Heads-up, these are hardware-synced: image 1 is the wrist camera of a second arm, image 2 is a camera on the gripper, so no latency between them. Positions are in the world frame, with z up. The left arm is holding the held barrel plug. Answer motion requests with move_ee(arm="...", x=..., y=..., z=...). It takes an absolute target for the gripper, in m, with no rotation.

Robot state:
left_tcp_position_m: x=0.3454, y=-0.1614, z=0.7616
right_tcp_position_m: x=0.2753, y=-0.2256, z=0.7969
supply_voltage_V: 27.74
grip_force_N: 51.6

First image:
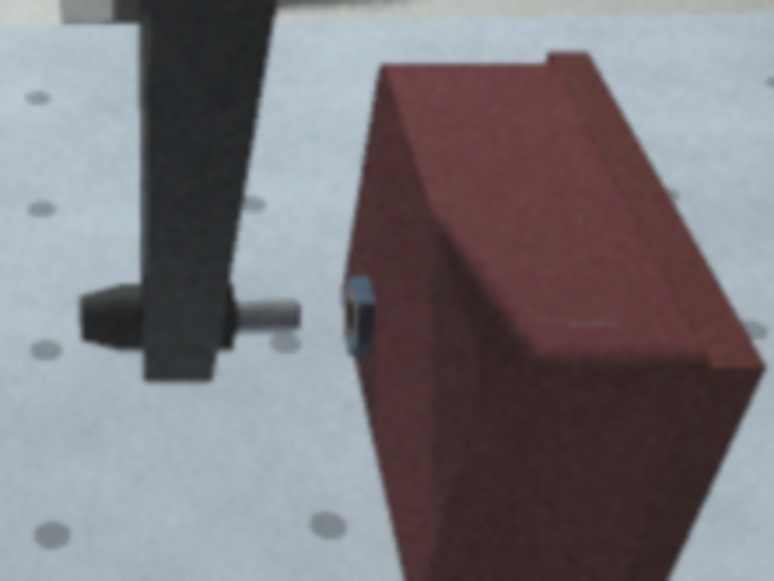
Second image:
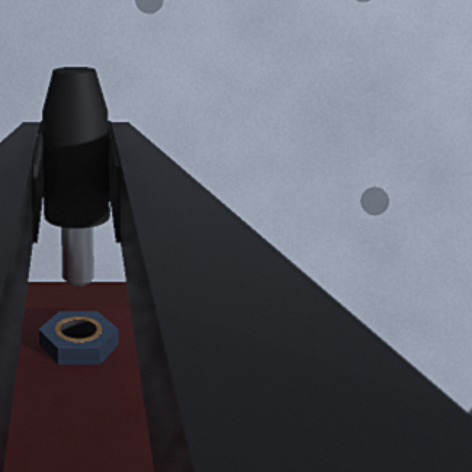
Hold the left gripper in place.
move_ee(arm="left", x=0.3454, y=-0.1614, z=0.7616)
